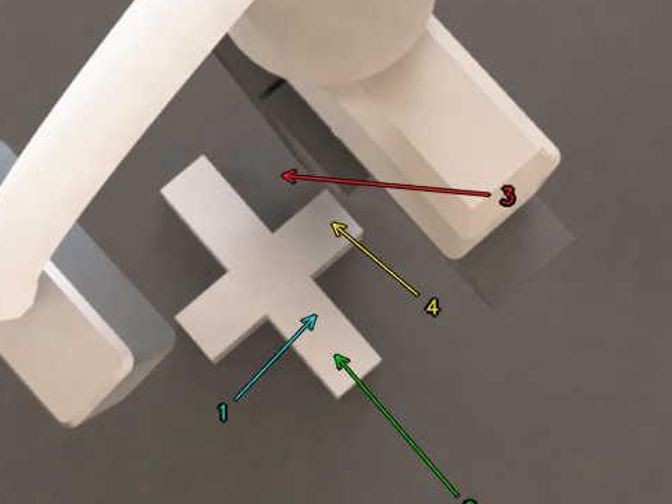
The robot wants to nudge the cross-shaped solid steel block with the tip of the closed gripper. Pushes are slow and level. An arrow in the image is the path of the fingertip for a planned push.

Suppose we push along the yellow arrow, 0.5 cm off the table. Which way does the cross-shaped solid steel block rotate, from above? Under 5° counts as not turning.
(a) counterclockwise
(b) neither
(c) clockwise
a
